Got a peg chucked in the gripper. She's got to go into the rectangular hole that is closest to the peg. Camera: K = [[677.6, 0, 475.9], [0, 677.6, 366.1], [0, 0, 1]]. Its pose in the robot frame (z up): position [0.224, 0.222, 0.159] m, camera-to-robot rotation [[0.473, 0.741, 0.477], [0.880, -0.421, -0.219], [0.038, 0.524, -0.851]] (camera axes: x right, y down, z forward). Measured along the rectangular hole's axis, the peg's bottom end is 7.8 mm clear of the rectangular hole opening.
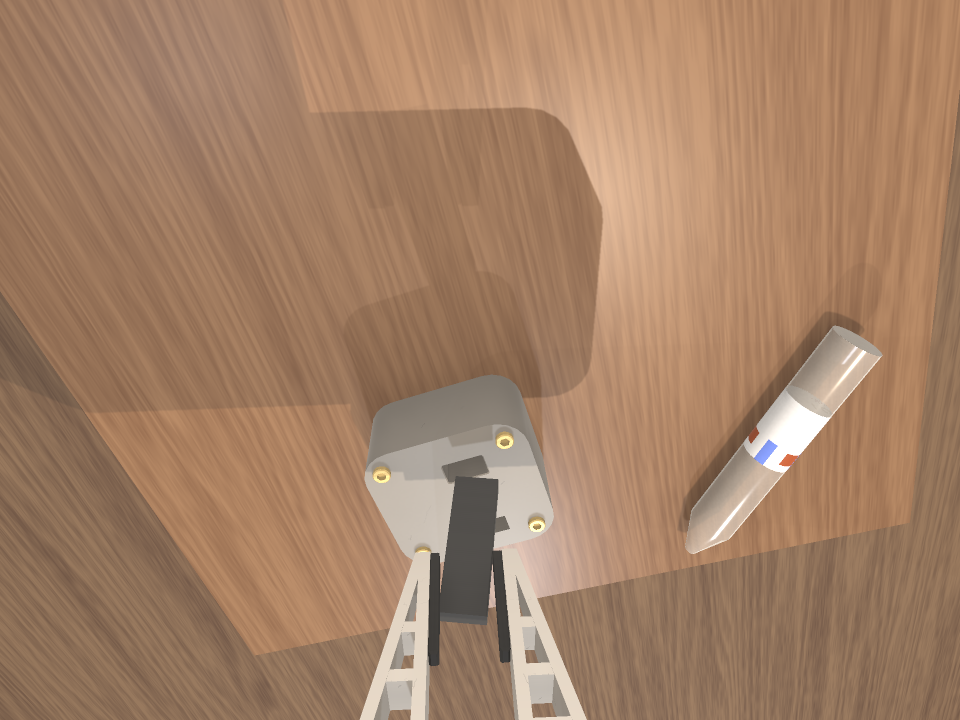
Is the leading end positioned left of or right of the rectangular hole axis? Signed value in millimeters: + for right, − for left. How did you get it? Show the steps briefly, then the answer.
Leading end at [477, 483], rectangular hole at [465, 469]
Gap along the axis ≈ 7.8 mm
Pushed straight in, it lands at [476, 463]
Its miss has a component of 11.1 px right
Scale that way ≈ 3.87 px/mm
Offset = 11.1 / 3.87 = 2.9 mm
Answer: 2.9
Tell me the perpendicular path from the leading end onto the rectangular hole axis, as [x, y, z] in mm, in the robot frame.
[0.6, -3.5, 0.0]
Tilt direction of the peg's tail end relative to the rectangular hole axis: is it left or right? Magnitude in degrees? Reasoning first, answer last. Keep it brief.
Leading end at [477, 483]
30 mm back along its center line: [464, 603]
If it were straight, that would be at [482, 578]
The difference has a component of 19.9 px left
At about 4.64 px/mm, that's 19.9 / 4.64 = 4.3 mm
Its tail end leans asin(4.3 / 30) = 8° that way, so its leading end points right
Answer: left, 8°
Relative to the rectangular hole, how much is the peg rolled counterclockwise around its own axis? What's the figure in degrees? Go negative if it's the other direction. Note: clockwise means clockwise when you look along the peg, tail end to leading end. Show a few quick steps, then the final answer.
Across its leading end, its midline runs from [456, 481] to [498, 484]
Matched to the rectangular hole, that would run from [457, 484] to [497, 481]
So it's rolled about 17° clockwise
Answer: -17
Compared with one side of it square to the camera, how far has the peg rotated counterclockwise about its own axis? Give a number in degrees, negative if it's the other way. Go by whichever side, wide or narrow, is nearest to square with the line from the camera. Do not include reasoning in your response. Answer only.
4
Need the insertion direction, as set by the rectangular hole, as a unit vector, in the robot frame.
[0.00, 0.00, -1.00]
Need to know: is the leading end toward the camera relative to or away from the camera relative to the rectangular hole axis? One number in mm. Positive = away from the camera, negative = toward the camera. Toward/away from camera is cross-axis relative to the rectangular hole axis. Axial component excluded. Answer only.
-2.0
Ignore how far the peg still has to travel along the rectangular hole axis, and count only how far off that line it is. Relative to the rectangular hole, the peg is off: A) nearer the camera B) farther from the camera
A
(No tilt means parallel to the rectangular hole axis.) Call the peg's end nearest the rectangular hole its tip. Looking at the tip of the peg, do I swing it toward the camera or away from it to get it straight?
Away
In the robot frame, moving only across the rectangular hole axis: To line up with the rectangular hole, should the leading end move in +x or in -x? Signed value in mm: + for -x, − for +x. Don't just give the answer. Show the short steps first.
Move right ≈ -2.9 mm, along [0.44, 0.90, 0.00]
Move away from the camera ≈ 2.0 mm, along [0.90, -0.44, 0.00]
x: -2.9 × 0.44 + 2.0 × 0.9 = 0.5 mm
Answer: -0.5
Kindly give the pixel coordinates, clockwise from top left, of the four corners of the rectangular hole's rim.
[441, 466], [481, 455], [489, 472], [449, 483]
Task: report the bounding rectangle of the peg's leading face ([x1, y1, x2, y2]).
[455, 476, 498, 490]
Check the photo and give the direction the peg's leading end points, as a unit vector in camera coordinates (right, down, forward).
[0.10, -0.77, 0.63]
